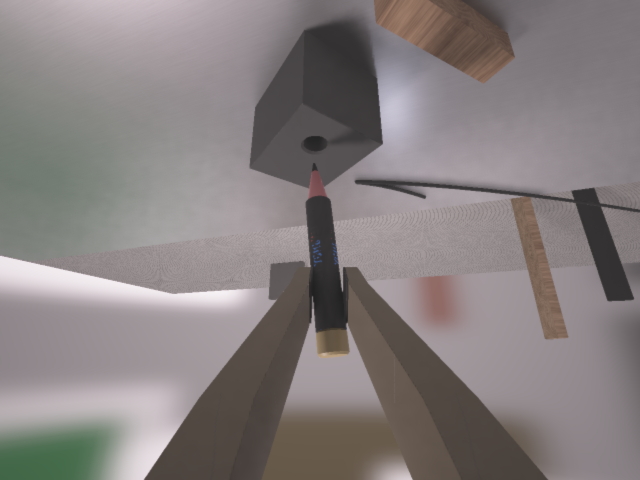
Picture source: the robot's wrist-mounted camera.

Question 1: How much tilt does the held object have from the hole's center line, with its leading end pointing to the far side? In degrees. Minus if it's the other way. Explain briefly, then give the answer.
If it were straight, the held object would be seen about 56° from end-on
It's seen about 49° from end-on
Its tail end leans 56 - 49 = 7° to the near side, so its leading end points to the far side
Final answer: 7
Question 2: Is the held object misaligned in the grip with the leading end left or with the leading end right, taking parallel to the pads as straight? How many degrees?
5° left
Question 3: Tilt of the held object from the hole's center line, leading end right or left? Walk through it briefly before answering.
Leading end at (314, 163)
50 mm back along its center line: (321, 239)
If it were straight, that would be at (313, 244)
The difference has a component of 8.2 px right
At about 1.92 px/mm, that's 8.2 / 1.92 = 4.3 mm
Its tail end leans asin(4.3 / 50) = 5° that way, so its leading end points left
Final answer: Left
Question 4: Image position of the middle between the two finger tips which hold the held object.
(327, 285)
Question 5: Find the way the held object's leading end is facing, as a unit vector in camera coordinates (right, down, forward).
[-0.09, -0.89, 0.45]
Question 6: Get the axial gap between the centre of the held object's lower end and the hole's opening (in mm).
12.5
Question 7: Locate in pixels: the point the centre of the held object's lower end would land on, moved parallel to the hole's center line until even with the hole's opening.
(314, 145)
